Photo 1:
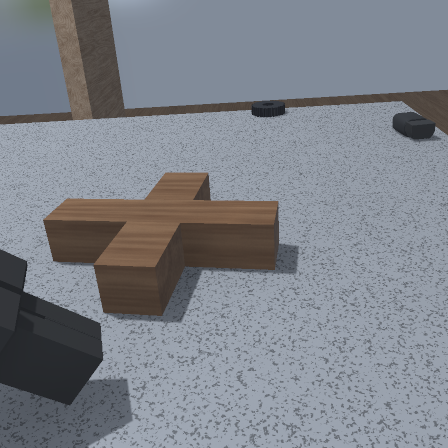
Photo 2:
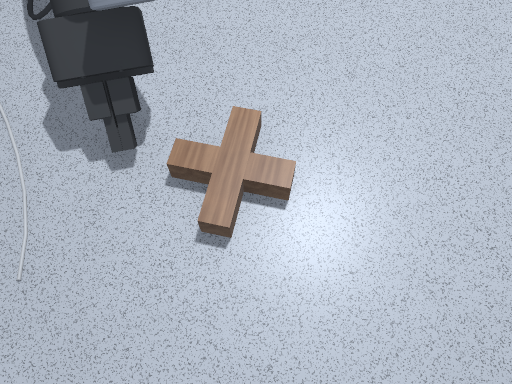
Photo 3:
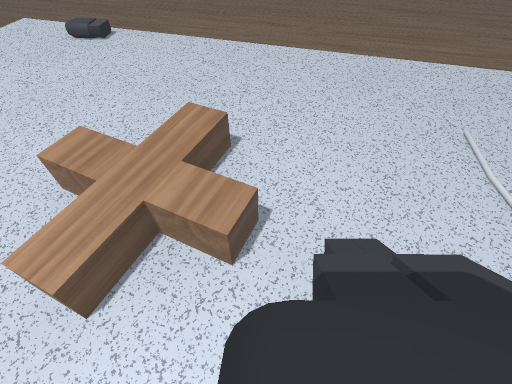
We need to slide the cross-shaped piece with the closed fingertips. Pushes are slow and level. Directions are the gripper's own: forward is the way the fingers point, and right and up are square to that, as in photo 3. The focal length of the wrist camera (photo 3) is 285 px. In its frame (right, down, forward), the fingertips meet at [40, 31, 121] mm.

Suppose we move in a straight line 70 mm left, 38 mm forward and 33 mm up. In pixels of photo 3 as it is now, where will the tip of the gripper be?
[200, 179]

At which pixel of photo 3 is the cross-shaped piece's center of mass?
[148, 188]

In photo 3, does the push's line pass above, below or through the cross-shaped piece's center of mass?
Above it

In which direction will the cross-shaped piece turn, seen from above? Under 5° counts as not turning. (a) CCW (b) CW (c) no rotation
a

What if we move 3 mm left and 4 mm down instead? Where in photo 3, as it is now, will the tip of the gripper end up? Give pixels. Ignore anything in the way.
[342, 272]

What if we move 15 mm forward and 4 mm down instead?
[339, 260]

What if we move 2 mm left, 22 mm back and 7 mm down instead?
[361, 306]
